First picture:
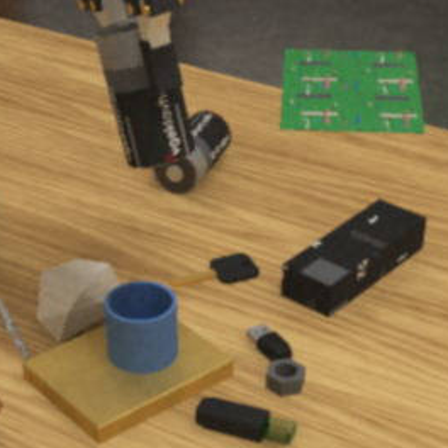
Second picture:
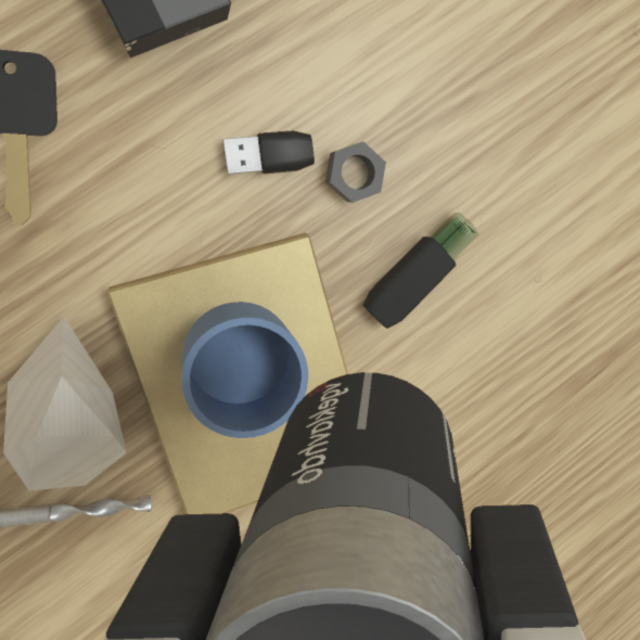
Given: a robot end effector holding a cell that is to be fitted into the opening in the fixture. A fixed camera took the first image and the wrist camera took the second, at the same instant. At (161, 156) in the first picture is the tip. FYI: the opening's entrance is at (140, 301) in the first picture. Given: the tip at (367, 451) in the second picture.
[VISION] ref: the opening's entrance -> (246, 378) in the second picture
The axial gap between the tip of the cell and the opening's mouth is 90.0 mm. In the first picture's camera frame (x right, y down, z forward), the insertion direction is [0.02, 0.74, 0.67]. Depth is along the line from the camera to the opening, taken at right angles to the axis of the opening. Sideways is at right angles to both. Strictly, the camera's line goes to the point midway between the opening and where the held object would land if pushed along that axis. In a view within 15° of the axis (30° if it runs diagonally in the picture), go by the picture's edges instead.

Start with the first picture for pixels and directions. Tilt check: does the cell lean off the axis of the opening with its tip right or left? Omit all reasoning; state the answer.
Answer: right
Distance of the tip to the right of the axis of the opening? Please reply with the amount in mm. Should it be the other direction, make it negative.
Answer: +13.0
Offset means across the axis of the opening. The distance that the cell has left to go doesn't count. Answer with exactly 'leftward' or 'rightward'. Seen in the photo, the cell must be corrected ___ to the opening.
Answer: leftward
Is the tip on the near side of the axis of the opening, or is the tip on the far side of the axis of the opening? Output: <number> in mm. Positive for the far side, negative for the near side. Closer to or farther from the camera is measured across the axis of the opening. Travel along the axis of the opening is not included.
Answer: -11.7
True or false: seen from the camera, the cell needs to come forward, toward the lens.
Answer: False
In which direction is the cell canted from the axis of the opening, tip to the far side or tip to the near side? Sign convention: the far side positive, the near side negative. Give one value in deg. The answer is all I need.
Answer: -13.6
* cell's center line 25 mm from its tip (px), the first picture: (148, 103)
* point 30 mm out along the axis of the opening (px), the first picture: (138, 252)
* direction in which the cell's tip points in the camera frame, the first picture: [0.24, 0.85, 0.47]
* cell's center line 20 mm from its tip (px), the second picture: (362, 509)
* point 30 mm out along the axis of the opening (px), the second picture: (256, 406)
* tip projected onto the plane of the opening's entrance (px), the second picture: (297, 351)
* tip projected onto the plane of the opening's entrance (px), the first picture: (165, 313)
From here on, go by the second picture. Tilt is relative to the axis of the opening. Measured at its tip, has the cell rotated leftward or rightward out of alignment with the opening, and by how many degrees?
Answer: Rightward, 18.3°
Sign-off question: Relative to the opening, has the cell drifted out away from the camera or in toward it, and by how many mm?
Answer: In toward the camera, 0.7 mm
